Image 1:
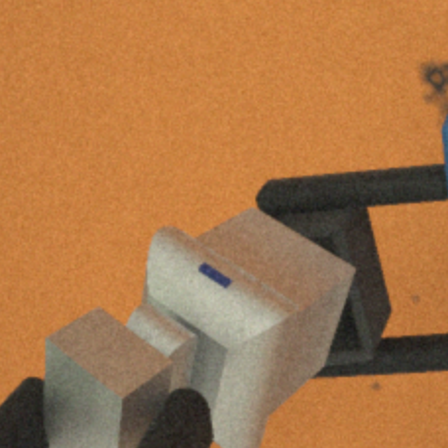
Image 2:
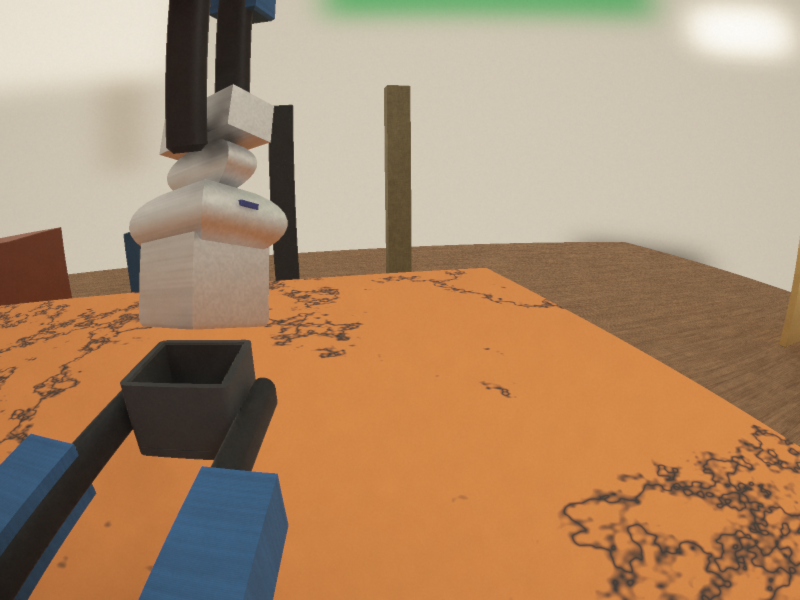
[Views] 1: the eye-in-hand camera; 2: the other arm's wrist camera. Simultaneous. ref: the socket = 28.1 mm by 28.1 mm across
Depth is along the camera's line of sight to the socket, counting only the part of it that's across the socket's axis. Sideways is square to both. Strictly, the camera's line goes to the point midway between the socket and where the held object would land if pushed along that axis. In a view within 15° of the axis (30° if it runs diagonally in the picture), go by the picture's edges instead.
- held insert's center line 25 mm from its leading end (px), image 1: (217,338)
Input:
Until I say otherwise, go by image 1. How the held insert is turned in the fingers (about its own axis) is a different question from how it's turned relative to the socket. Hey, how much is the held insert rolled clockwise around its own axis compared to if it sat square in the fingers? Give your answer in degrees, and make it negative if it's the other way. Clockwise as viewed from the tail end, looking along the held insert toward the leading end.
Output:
21
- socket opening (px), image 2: (188,360)
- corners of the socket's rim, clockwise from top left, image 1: (218,255), (332,236), (362,350), (252,363)
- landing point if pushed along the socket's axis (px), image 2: (209,371)
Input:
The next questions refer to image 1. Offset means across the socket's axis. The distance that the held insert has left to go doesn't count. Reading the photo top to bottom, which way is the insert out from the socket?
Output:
Toward the top
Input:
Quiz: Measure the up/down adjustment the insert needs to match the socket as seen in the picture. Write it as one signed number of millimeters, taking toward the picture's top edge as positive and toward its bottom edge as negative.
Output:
-10.1 mm
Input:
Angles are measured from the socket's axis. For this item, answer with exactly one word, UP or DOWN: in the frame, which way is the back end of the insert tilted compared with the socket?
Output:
DOWN
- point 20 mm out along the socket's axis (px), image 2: (178,296)
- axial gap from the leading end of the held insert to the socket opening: 13.3 mm
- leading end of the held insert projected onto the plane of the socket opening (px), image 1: (308,262)
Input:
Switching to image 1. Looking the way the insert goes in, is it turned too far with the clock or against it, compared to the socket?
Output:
With it
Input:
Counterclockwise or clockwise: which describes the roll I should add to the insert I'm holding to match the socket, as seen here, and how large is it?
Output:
Counterclockwise, 33°.
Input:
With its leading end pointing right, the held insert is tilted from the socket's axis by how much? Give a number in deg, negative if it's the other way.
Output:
18
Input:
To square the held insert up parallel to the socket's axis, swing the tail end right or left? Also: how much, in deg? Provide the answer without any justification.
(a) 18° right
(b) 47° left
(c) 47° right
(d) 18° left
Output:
a
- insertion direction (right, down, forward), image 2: [-0.02, 0.96, 0.28]
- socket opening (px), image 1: (289,303)
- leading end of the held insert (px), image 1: (291,286)
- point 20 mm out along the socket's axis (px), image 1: (262,342)
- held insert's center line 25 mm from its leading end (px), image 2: (204,234)
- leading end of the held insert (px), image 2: (202,326)
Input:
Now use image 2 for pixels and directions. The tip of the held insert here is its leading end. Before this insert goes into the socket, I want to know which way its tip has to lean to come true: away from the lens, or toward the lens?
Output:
Away from the lens
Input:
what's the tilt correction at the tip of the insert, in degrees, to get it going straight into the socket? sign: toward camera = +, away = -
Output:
-16°
